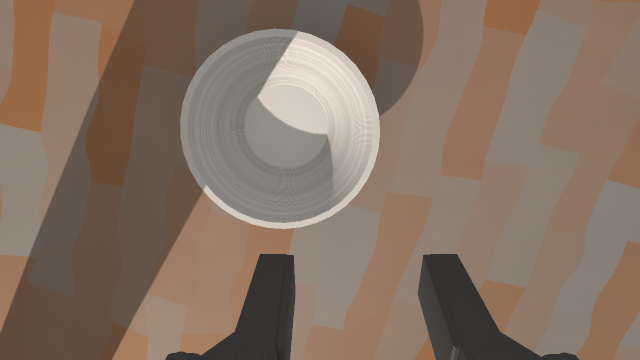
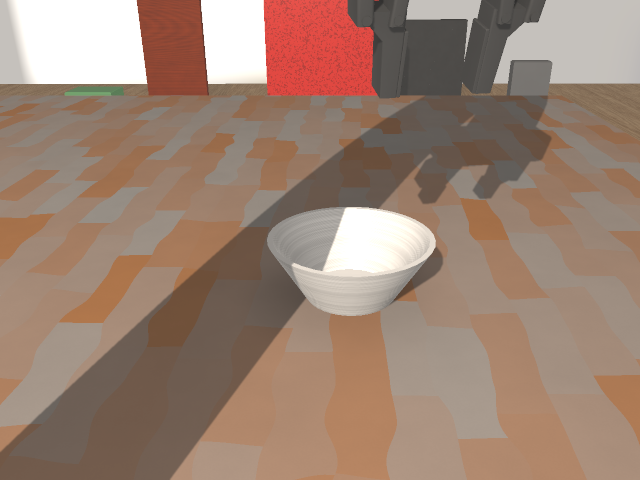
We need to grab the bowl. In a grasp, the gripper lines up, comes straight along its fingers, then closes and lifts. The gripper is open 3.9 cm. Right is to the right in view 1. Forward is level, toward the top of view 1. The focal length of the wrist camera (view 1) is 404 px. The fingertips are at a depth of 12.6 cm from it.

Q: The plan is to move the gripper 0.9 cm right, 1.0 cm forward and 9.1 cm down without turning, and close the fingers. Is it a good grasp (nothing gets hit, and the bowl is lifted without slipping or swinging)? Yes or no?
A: No

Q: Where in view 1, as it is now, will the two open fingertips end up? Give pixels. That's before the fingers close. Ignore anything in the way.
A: [323, 177] and [397, 176]
